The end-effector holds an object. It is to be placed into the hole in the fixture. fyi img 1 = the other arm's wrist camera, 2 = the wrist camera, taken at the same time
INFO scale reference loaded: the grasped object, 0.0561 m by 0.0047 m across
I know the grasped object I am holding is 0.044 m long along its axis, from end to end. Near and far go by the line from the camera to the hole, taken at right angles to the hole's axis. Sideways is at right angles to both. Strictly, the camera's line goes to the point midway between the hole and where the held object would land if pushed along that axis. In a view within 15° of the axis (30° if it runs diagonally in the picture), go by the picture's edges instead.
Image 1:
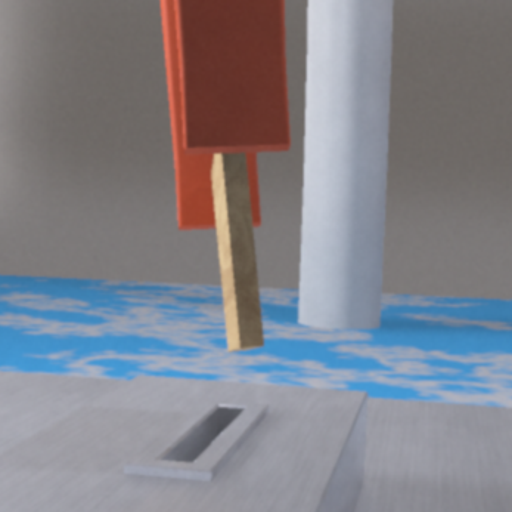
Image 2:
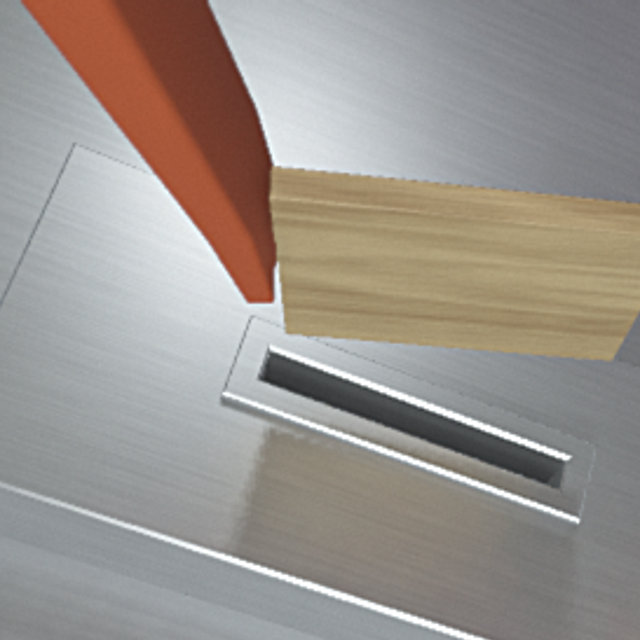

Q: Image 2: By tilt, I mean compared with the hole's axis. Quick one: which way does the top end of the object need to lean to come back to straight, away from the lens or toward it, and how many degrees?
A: Away from the lens, 10°
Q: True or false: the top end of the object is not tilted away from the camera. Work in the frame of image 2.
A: True
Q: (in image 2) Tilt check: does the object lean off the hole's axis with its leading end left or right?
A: Right
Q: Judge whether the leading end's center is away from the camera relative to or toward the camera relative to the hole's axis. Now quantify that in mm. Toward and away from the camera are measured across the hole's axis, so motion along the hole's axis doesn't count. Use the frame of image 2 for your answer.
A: Away, 7.4 mm
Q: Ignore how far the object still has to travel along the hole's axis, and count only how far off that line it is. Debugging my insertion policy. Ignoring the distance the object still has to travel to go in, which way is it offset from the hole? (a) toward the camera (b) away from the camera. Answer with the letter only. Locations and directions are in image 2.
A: b
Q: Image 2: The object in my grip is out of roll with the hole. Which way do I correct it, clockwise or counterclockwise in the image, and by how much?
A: Clockwise, by 14°.
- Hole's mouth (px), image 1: (206, 429)
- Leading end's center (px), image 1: (244, 349)
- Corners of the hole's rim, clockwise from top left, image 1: (158, 458), (219, 404), (245, 406), (190, 461)
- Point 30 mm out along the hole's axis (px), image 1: (212, 293)
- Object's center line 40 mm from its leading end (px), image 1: (226, 168)
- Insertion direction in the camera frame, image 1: [-0.04, 1.00, 0.08]
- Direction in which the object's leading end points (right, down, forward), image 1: [0.10, 0.99, -0.08]
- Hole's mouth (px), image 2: (419, 420)
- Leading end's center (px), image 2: (452, 335)
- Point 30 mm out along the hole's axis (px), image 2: (461, 337)
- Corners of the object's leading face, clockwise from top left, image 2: (286, 308), (611, 336), (611, 361), (285, 334)
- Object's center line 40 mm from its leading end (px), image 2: (478, 217)
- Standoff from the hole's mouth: 18.2 mm
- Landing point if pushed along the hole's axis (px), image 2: (427, 385)
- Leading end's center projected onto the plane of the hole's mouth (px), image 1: (241, 432)
